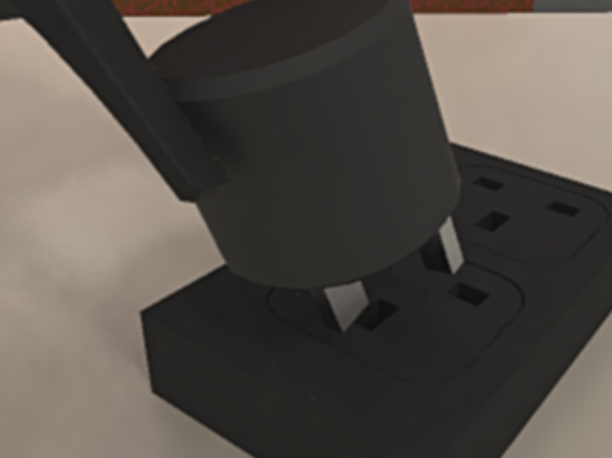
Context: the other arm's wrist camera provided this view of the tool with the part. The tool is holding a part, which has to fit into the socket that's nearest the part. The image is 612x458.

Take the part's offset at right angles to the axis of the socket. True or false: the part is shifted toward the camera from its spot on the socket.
True
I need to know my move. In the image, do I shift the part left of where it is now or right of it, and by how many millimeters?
Right of it, 5 mm
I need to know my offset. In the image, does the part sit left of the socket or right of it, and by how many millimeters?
Left of it, 5 mm
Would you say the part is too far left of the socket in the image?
Yes
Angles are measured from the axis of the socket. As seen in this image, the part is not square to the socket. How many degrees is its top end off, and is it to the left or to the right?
18 degrees, to the left
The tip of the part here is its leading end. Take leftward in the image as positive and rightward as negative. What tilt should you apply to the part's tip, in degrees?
18°
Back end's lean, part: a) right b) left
b
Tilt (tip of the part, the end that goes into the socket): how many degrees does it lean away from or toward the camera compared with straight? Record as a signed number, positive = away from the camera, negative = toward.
3°
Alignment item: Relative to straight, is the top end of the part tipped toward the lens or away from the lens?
The top end is tipped 3° toward the lens.
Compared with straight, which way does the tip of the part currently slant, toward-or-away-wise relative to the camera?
Away from the camera
